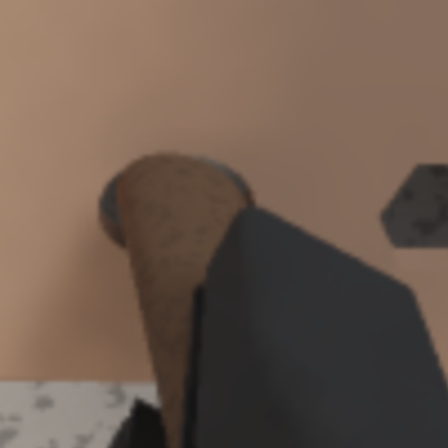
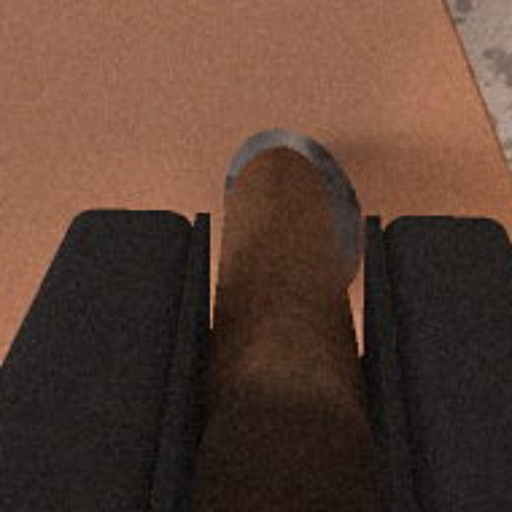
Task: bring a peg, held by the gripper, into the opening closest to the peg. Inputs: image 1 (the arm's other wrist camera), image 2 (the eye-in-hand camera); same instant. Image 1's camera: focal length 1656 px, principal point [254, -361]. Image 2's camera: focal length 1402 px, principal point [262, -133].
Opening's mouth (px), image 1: [177, 208]
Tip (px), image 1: [181, 202]
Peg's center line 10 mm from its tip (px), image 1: [196, 251]
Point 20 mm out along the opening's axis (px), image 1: [207, 312]
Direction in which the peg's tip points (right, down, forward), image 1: [-0.18, -0.12, 0.98]
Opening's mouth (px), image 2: [294, 217]
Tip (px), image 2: [278, 228]
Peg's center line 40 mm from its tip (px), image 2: [285, 420]
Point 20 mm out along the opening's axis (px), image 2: [300, 290]
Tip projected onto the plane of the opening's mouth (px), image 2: [278, 223]
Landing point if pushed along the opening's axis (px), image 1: [179, 194]
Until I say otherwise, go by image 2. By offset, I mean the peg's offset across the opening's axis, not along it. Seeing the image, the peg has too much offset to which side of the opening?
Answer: The left
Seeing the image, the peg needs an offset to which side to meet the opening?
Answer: The right
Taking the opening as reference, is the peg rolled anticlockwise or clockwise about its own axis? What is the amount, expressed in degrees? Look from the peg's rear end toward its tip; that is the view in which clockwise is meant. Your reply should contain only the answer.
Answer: Clockwise, 21.9 deg
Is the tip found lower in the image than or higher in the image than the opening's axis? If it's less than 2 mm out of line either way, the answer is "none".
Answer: none
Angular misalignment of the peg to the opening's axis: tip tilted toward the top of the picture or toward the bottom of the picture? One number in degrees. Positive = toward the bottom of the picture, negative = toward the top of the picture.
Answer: 0.0
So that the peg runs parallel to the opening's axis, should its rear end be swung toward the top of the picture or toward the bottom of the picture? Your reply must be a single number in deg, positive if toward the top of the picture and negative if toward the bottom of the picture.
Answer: 0.0
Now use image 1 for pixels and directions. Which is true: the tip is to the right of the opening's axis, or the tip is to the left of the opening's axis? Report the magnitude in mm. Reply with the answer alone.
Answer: Right, 0.6 mm
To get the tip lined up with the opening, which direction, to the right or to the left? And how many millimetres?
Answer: Left, 0.6 mm
